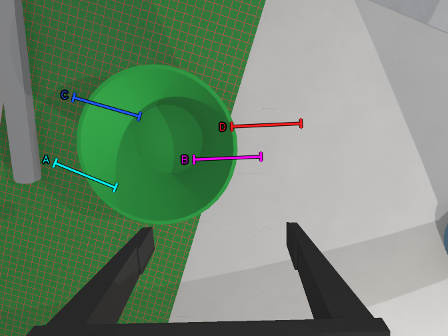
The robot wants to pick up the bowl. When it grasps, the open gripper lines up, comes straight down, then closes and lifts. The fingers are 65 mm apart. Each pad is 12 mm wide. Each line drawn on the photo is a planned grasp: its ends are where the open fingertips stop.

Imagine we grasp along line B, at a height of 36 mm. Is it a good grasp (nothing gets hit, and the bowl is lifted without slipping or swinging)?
No
